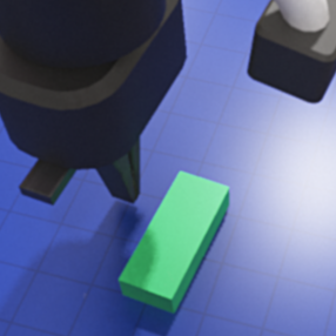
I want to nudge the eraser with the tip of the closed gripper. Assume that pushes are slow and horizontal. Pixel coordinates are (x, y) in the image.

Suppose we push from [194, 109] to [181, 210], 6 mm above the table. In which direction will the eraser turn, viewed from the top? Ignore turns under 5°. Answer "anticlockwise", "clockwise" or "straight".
straight
